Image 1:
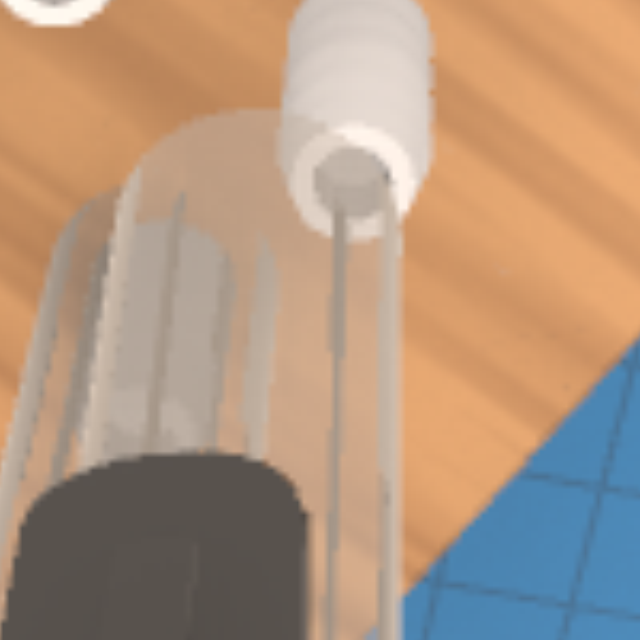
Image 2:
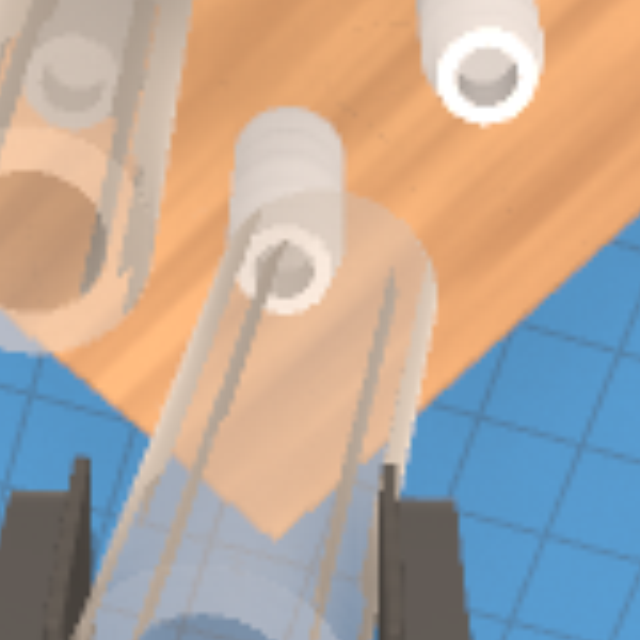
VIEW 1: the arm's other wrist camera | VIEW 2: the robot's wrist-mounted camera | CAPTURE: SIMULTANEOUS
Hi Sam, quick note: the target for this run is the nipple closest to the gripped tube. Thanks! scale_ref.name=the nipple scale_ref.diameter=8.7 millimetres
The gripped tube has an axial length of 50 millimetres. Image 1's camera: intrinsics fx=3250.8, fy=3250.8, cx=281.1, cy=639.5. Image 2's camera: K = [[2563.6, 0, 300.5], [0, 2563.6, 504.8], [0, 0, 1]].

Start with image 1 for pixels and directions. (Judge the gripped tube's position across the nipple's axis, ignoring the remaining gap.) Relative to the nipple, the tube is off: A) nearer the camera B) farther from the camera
A
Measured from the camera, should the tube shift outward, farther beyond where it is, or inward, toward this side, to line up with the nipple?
Outward
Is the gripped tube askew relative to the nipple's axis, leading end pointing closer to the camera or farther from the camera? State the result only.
closer
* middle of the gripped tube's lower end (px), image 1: x=258, y=234
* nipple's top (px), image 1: x=352, y=183
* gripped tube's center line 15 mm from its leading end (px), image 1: x=246, y=393
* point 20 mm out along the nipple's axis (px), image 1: x=344, y=340
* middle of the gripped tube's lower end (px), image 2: x=327, y=291
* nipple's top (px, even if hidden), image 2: x=284, y=270
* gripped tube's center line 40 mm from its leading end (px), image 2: x=239, y=595
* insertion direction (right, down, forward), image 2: [0.01, -0.48, 0.88]
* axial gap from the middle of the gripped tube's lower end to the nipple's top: 13.1 mm
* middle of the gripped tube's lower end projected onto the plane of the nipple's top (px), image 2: x=328, y=215
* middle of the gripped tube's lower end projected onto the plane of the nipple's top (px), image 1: x=269, y=138
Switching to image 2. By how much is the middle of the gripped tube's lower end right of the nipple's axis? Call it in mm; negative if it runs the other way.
3.0
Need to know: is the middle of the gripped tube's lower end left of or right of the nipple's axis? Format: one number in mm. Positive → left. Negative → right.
-3.0
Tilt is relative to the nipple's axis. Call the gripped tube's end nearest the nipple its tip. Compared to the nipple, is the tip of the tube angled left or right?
Right.
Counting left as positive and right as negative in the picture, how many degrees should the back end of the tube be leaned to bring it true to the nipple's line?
-7°
